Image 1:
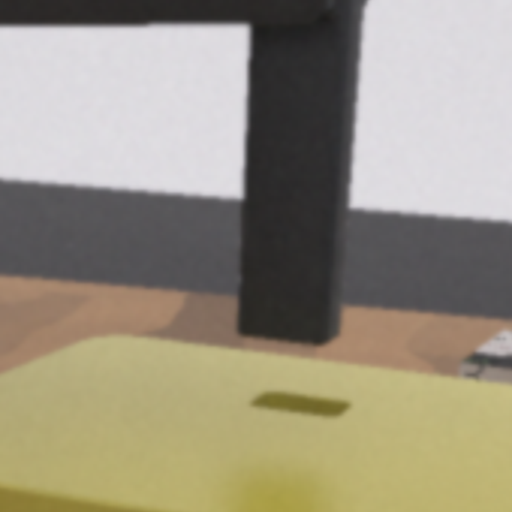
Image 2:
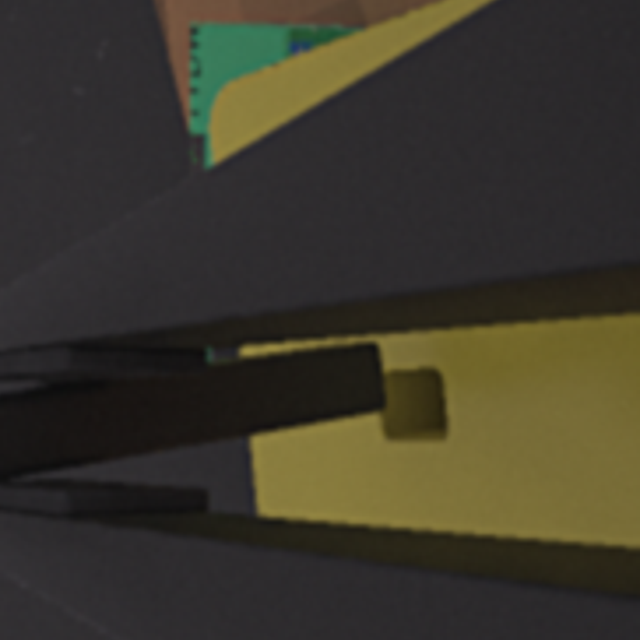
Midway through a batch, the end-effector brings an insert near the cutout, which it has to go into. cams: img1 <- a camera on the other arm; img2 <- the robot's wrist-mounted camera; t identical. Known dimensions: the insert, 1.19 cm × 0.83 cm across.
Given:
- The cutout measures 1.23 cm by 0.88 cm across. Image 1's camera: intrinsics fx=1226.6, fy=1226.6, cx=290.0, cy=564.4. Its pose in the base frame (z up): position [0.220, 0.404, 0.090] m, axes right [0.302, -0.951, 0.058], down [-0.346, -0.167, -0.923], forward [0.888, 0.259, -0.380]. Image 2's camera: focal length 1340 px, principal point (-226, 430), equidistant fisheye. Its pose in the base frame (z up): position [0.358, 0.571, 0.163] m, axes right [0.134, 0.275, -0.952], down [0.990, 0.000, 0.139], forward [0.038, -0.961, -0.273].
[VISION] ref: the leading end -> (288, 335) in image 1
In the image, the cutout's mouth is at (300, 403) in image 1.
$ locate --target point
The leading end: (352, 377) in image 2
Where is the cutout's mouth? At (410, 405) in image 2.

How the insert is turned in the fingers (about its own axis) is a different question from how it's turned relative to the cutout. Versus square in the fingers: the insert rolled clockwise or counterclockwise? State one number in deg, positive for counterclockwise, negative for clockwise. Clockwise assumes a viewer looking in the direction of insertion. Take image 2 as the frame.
0.0
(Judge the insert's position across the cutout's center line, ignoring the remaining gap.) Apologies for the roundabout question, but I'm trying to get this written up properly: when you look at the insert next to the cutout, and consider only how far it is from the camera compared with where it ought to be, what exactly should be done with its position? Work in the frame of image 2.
Move it farther from the camera
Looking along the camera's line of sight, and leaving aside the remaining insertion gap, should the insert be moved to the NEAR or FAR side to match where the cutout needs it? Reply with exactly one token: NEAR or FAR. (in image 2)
FAR
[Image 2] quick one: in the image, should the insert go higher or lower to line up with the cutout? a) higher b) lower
b
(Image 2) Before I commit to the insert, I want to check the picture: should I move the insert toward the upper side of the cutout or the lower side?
Move it toward the lower side in the picture.
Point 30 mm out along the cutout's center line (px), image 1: (315, 165)
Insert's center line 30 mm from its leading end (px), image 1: (303, 79)
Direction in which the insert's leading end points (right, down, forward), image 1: [-0.06, 0.92, 0.38]
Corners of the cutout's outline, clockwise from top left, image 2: (374, 371), (441, 367), (448, 441), (381, 440)
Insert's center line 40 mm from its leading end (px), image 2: (61, 424)
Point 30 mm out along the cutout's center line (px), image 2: (216, 440)
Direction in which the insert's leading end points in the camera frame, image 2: [0.95, -0.14, 0.27]
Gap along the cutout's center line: 9.7 mm
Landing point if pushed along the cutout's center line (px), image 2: (410, 368)
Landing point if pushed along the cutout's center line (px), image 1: (284, 410)
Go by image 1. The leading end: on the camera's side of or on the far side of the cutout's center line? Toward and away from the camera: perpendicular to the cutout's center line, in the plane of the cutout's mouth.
Camera's side
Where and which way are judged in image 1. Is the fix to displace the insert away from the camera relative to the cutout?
Yes
